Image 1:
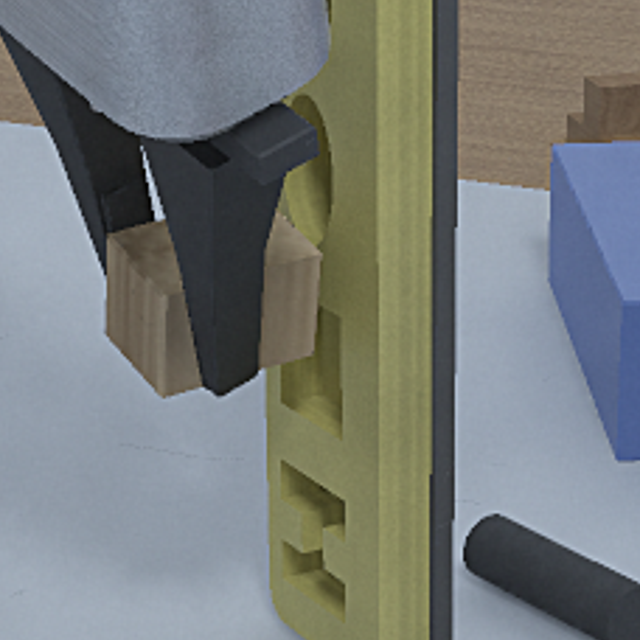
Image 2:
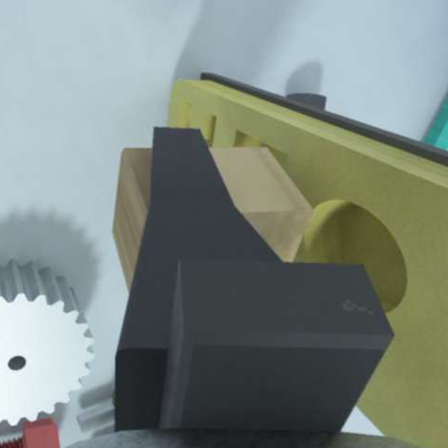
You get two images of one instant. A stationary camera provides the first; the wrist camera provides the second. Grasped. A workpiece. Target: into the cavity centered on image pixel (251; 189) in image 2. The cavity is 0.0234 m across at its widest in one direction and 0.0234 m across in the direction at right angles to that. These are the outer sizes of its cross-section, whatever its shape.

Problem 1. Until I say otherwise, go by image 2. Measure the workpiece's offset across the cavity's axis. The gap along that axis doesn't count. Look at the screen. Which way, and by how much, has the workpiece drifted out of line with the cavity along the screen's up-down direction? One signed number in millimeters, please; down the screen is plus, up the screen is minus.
+6.8 mm
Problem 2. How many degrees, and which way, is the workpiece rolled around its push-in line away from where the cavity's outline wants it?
16° clockwise.
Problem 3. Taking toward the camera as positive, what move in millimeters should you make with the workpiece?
-16.1 mm
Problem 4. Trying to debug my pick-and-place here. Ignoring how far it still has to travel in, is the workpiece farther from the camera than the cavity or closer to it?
Closer
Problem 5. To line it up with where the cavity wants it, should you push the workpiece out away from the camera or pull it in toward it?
Push out
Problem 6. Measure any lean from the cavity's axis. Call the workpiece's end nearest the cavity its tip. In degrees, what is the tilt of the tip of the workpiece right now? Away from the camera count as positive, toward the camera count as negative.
-5°
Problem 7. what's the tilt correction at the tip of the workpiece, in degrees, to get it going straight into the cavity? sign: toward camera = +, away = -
-5°
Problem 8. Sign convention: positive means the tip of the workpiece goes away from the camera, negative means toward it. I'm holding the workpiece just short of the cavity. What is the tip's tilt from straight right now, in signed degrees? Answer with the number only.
-5
